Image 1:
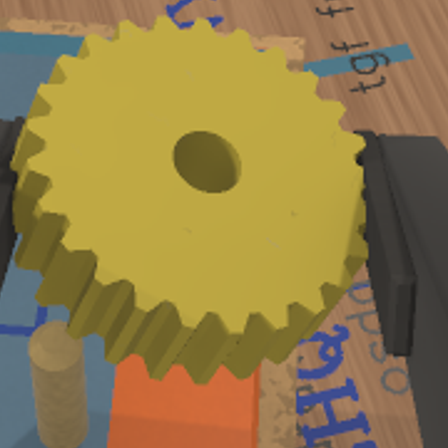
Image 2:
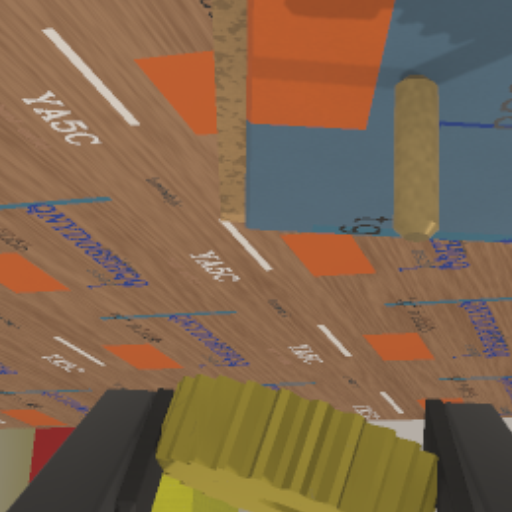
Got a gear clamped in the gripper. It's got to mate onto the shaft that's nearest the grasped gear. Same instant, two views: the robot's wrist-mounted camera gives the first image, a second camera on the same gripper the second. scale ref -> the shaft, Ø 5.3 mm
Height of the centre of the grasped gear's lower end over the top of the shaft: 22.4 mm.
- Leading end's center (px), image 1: (175, 217)
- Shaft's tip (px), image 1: (55, 339)
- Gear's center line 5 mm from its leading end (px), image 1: (193, 186)
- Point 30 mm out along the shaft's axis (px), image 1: (39, 163)
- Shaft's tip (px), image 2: (416, 237)
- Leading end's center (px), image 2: (310, 428)
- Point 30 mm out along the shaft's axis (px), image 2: (416, 504)
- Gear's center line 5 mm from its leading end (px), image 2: (296, 473)
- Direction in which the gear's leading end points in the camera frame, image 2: [0.31, -0.88, 0.36]
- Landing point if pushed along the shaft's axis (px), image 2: (317, 233)
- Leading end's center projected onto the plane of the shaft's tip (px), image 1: (172, 343)
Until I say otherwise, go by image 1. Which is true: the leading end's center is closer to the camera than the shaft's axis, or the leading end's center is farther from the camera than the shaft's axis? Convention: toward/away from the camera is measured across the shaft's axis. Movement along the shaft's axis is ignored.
Closer
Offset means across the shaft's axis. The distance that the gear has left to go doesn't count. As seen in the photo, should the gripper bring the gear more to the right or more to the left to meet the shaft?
It should bring it more to the left.
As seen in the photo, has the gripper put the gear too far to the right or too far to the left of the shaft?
It has put it too far to the right.
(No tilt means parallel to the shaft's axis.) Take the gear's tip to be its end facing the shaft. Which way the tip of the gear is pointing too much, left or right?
It points too much to the left.
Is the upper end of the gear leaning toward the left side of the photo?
No
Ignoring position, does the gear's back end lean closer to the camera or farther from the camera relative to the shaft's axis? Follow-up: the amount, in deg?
Closer, 1.3°
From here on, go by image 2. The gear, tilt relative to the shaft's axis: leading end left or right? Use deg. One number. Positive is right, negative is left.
16.1
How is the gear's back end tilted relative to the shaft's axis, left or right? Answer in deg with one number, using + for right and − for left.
-16.1
